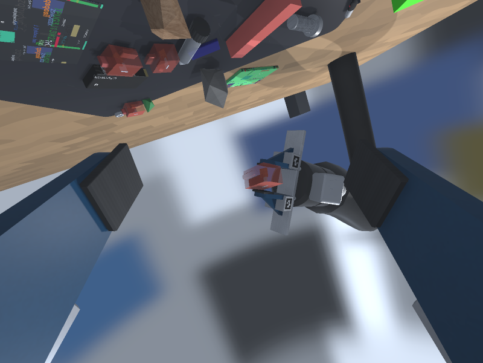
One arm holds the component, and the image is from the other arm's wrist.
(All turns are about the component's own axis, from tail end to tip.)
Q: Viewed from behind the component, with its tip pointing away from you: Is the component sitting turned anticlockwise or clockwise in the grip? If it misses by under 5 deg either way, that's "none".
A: Clockwise

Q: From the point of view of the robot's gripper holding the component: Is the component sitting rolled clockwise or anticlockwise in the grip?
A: Clockwise
